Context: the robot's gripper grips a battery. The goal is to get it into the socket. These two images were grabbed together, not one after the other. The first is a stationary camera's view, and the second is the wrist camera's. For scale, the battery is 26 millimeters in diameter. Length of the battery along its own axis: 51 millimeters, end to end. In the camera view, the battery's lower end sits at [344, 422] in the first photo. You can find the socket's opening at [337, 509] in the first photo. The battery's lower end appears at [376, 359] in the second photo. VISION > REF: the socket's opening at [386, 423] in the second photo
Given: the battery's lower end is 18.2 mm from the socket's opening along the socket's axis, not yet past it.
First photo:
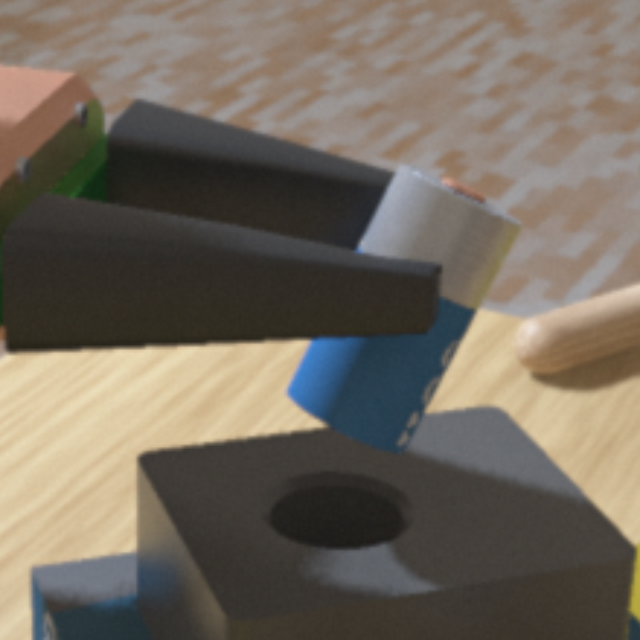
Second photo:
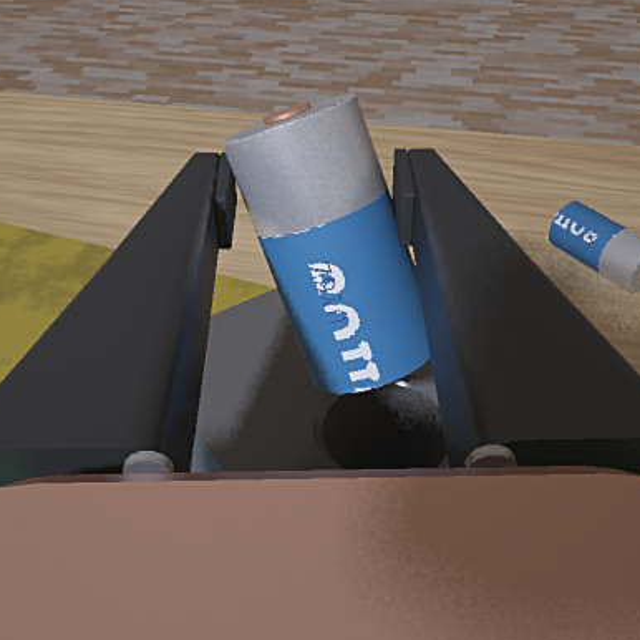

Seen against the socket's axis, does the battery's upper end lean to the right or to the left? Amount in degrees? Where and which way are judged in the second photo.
left, 21°
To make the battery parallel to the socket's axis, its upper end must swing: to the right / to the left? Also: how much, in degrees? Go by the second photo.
right, 21°
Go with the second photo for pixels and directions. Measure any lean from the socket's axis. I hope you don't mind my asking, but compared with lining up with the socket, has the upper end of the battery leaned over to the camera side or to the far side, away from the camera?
Far side
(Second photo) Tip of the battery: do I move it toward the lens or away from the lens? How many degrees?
Away from the lens, 20°
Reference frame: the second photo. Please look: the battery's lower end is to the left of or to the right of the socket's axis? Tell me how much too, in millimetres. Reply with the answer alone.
left, 2.6 mm
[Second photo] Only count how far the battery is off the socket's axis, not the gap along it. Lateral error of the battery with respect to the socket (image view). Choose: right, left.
Left
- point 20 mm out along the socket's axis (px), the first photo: [341, 419]
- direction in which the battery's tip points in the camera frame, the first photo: [-0.44, 0.88, 0.15]
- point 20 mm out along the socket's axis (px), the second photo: [389, 352]
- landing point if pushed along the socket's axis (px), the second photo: [373, 423]
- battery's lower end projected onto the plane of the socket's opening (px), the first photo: [340, 503]
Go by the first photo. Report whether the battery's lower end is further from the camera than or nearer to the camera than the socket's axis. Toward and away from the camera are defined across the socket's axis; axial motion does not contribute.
further
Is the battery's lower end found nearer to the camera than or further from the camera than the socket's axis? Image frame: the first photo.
further
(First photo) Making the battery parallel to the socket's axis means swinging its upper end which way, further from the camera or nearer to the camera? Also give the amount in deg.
nearer, 16°
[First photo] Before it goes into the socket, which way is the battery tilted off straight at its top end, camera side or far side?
Far side
